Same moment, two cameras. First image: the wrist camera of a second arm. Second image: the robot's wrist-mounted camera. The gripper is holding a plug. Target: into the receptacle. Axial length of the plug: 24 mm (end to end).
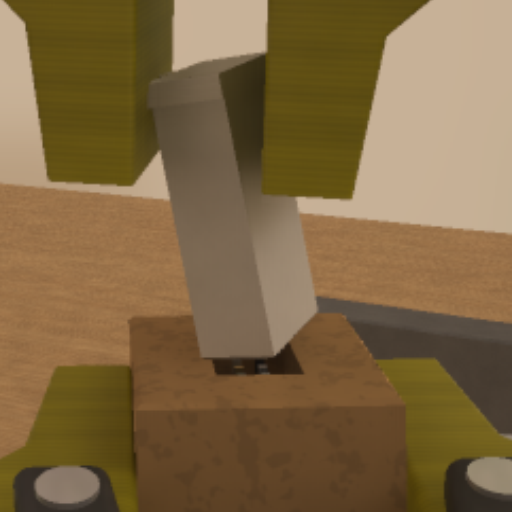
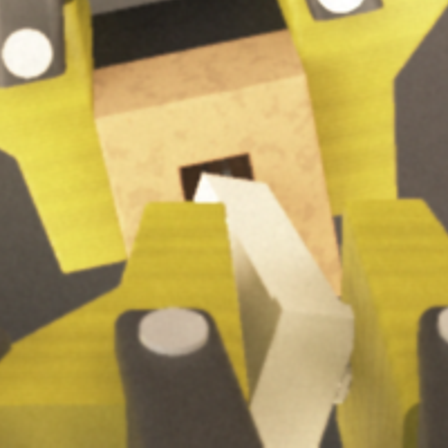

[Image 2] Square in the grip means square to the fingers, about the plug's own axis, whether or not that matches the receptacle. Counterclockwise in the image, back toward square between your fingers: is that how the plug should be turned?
Yes

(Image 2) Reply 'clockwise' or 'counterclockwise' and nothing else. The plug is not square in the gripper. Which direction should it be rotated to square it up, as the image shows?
counterclockwise

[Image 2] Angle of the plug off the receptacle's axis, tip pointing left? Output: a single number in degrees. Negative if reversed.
10

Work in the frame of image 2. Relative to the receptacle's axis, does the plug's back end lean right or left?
Right

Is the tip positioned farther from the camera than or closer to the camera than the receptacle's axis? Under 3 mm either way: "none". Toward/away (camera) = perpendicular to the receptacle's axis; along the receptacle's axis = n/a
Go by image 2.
none

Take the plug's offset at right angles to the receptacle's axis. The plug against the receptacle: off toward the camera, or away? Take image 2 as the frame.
away

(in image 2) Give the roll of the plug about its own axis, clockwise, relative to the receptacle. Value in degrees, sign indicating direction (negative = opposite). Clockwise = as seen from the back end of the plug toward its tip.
28
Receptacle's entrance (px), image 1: (252, 353)
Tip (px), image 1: (262, 337)
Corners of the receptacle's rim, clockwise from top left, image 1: (204, 334), (284, 332), (304, 373), (216, 375)
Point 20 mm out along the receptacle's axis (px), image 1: (249, 117)
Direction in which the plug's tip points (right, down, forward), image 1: [0.19, 0.98, 0.05]
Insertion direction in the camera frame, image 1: [0.02, 1.00, 0.05]
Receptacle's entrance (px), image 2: (224, 211)
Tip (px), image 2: (217, 228)
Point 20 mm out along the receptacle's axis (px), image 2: (250, 345)
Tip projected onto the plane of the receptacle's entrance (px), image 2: (216, 222)
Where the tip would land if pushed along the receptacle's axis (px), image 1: (262, 349)

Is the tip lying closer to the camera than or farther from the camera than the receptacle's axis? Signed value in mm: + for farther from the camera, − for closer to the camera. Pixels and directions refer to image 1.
1.1

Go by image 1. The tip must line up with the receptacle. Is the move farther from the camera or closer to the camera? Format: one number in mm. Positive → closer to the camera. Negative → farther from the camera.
1.1
